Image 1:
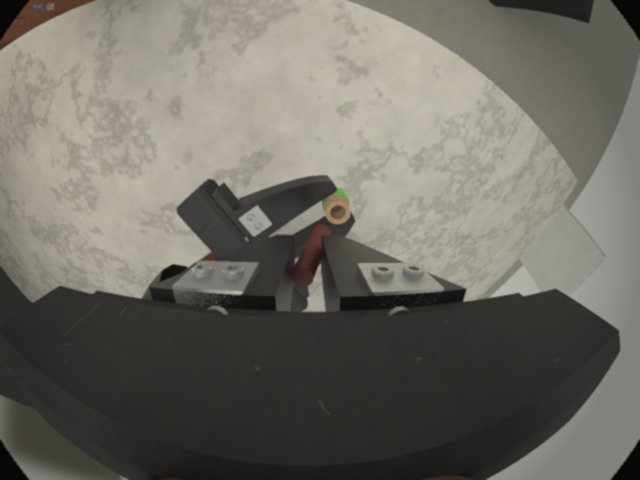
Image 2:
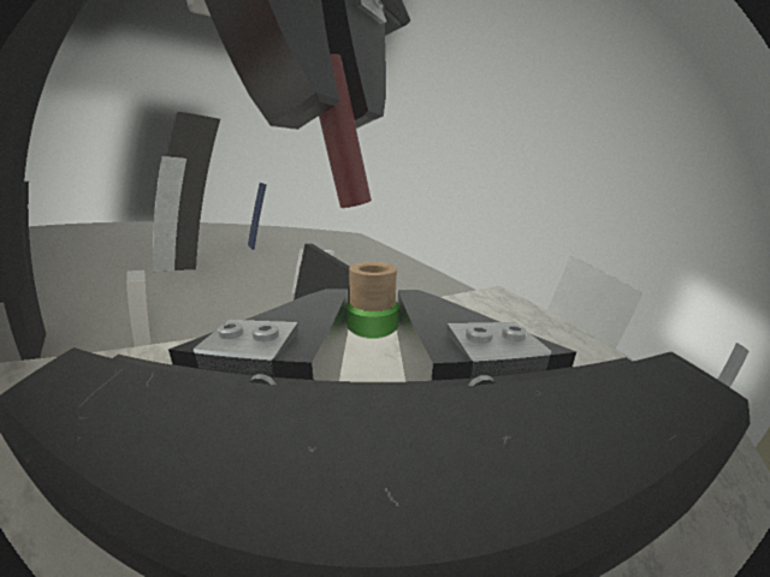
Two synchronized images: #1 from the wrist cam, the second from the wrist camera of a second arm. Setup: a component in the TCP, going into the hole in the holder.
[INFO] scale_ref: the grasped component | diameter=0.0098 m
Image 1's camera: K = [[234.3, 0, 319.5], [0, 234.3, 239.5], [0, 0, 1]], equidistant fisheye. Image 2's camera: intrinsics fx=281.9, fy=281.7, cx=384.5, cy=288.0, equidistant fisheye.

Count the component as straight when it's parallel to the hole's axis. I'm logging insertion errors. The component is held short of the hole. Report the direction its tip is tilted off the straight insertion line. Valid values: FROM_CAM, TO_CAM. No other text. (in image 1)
FROM_CAM
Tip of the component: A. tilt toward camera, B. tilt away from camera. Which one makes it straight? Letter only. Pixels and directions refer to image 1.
A
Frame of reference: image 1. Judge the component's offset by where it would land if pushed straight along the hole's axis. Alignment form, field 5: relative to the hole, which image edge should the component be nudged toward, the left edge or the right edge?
Right edge
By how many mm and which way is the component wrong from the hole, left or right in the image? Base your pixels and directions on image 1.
11.9 mm left
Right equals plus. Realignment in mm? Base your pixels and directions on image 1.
11.9 mm
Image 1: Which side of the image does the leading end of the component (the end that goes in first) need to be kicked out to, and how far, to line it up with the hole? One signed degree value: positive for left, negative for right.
11°
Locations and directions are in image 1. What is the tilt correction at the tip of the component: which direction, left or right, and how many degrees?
Left, 11°
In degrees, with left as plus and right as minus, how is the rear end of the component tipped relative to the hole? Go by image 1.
+11°
